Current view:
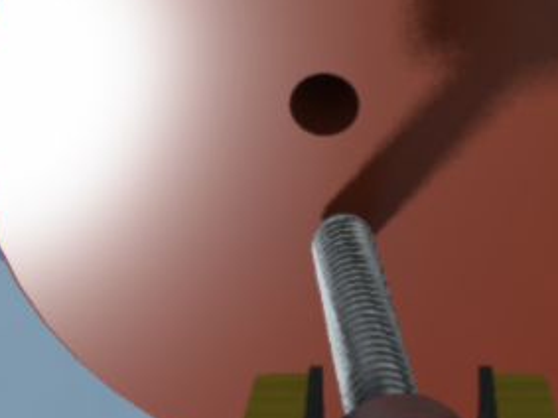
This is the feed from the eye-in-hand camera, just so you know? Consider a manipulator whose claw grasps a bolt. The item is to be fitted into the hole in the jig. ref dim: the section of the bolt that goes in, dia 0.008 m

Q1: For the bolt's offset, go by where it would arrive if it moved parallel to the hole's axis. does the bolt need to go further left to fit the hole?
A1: yes
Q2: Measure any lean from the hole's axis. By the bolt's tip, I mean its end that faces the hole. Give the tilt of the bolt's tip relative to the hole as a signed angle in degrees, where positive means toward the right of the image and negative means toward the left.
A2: -8°
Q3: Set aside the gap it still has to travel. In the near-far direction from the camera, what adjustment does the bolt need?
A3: Move it nearer the camera.
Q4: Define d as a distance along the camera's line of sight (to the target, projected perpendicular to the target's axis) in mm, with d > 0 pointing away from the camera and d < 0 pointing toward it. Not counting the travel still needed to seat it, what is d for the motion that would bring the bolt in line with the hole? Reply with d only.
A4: -18
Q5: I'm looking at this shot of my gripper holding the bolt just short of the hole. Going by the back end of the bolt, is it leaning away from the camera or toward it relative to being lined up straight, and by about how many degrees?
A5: Toward the camera, 7°
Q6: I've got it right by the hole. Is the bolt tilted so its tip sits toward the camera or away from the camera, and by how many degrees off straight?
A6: Tip away from the camera, 7°
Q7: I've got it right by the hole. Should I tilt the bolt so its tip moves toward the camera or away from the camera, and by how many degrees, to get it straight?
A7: Tip toward the camera, 7°
